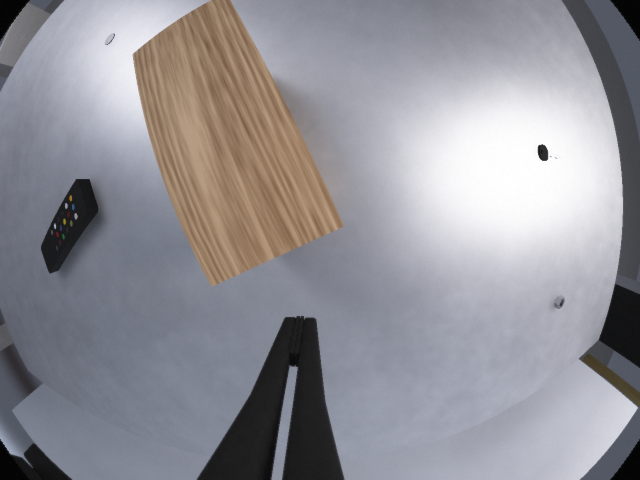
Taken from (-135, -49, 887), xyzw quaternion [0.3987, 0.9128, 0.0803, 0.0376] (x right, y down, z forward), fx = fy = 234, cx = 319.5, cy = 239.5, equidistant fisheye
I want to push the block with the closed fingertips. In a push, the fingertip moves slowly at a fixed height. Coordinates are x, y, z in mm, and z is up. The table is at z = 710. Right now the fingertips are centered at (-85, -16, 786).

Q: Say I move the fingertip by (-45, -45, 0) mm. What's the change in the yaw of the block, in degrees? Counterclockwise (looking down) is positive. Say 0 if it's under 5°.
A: 9

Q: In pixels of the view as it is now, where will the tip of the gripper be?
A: (292, 187)

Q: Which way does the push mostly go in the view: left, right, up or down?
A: up

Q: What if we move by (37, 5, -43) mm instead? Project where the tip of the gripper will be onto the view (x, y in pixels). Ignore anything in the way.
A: (277, 327)

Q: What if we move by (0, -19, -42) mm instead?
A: (283, 272)

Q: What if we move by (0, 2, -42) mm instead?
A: (308, 292)

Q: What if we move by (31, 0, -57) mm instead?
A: (279, 309)

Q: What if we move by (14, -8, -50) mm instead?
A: (285, 291)

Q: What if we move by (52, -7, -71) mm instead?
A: (260, 312)

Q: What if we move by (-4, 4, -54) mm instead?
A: (314, 283)

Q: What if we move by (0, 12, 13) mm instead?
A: (317, 351)
